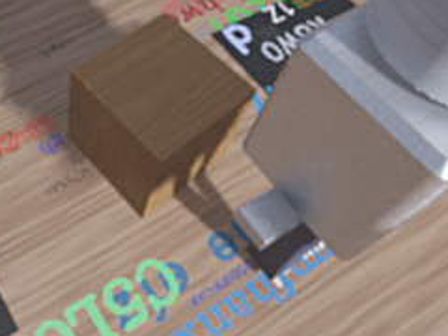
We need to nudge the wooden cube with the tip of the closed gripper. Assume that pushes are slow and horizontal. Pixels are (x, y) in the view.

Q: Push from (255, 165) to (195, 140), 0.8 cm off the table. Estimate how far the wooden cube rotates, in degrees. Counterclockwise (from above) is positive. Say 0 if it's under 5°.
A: 7
